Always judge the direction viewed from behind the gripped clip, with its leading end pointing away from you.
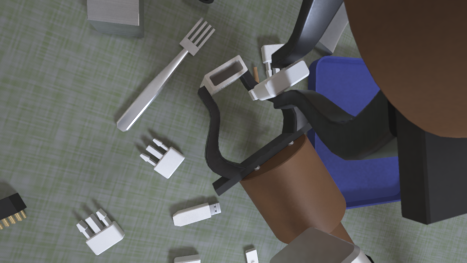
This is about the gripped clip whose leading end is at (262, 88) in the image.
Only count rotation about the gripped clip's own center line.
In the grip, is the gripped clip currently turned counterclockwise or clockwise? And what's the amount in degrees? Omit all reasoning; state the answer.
Counterclockwise, 30°
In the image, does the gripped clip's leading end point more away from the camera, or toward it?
Away
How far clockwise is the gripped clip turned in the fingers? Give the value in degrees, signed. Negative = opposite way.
-30
